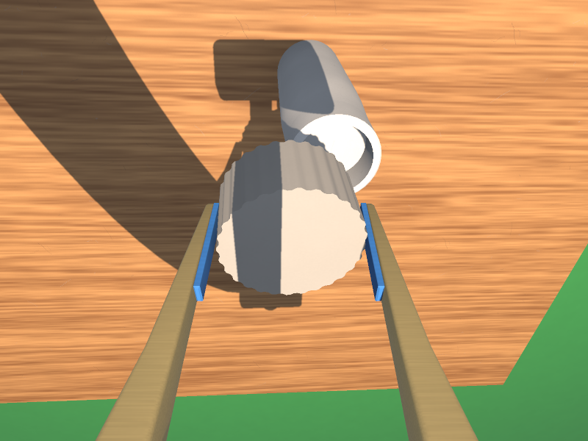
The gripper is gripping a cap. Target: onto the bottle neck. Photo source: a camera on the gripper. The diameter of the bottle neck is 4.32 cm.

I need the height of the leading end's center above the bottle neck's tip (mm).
32.4

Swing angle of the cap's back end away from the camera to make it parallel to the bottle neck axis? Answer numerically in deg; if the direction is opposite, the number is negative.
-6

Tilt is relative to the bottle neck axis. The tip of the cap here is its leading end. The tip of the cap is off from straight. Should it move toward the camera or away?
away

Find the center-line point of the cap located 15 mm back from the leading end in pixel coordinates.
x=289, y=223

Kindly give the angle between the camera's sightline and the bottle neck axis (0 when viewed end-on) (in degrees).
29

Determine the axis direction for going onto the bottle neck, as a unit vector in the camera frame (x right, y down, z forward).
[-0.06, -0.59, 0.81]

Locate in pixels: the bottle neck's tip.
x=334, y=160

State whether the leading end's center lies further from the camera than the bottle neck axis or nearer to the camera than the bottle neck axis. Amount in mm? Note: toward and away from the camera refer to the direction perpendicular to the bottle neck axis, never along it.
6.0 mm nearer

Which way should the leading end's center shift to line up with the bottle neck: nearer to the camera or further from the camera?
further

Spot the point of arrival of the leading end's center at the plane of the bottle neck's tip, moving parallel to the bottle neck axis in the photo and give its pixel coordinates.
x=283, y=158

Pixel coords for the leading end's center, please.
x=286, y=197

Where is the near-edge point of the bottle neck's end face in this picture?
x=328, y=118

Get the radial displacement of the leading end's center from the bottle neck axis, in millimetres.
23.6
